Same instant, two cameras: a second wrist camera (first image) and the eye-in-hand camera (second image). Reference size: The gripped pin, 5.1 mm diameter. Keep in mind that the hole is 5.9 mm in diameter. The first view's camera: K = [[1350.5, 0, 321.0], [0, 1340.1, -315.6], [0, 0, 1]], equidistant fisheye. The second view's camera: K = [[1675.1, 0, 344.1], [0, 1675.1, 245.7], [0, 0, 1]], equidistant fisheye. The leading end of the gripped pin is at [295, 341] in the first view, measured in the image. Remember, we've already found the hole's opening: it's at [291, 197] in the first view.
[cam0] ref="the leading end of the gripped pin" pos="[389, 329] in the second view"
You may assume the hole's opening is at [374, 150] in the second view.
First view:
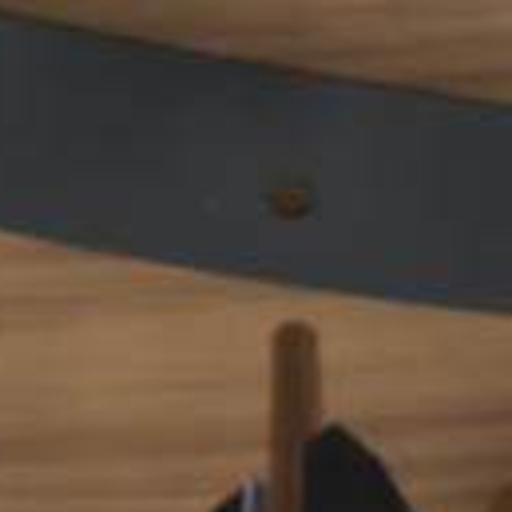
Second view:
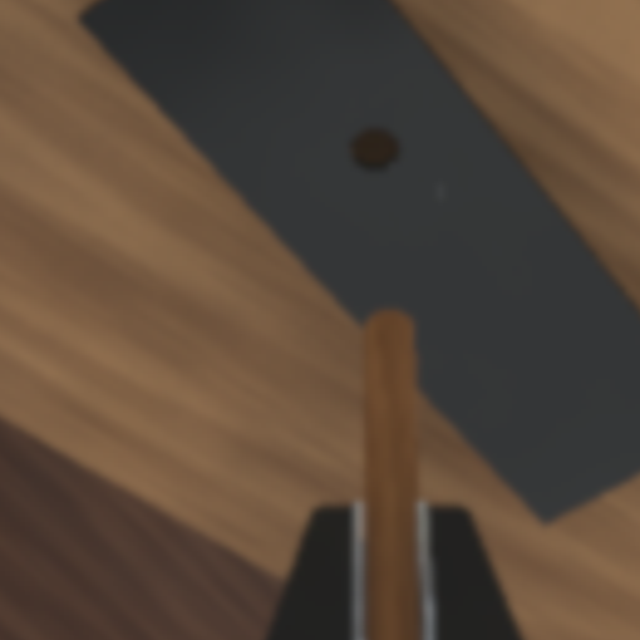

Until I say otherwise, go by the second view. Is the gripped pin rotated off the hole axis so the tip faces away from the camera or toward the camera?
toward
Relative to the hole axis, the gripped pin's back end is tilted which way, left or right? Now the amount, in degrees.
0.9 deg left
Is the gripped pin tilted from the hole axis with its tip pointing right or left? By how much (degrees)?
0.9 deg right
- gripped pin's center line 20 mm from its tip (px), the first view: [296, 436]
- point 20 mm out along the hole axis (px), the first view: [294, 264]
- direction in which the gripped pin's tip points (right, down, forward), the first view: [-0.02, 0.01, 1.00]
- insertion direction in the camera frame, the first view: [-0.04, -0.03, 1.00]
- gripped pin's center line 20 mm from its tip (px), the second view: [390, 463]
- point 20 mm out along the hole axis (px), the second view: [377, 241]
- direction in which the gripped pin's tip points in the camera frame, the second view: [0.01, -0.59, 0.80]
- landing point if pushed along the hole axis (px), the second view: [382, 146]
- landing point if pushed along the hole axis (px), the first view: [288, 205]
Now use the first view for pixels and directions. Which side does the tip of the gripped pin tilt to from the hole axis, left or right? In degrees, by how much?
1.0 deg right
